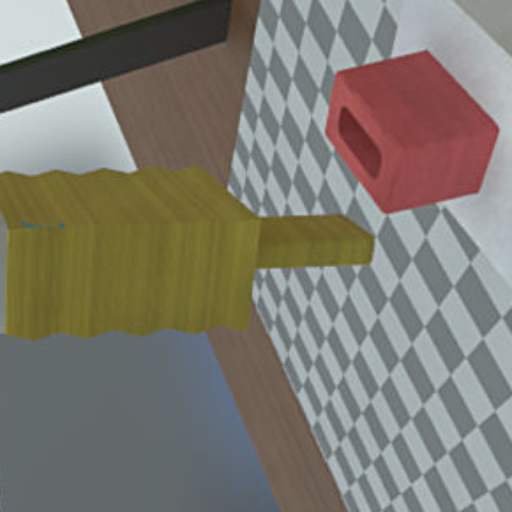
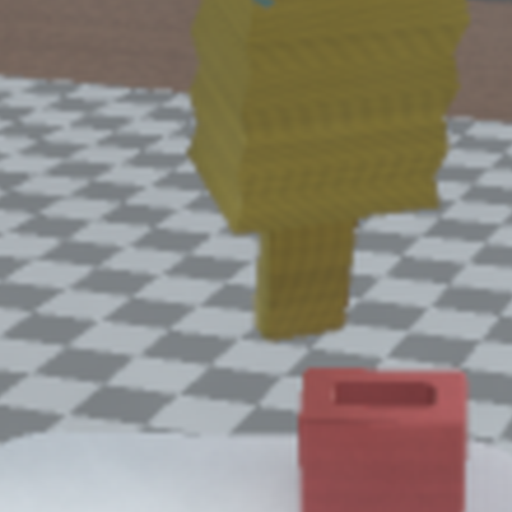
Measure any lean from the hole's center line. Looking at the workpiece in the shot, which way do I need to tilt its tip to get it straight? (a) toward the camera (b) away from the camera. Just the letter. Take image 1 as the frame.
a
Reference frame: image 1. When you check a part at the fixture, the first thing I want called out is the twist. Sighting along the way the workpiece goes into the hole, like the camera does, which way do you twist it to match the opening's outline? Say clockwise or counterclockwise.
clockwise
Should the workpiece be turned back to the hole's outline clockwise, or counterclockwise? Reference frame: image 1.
clockwise
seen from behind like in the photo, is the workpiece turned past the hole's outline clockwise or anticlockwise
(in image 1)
anticlockwise
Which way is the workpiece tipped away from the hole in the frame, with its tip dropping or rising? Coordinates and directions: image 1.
dropping
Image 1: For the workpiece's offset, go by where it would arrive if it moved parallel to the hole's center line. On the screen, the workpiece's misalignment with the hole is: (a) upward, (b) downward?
(b) downward
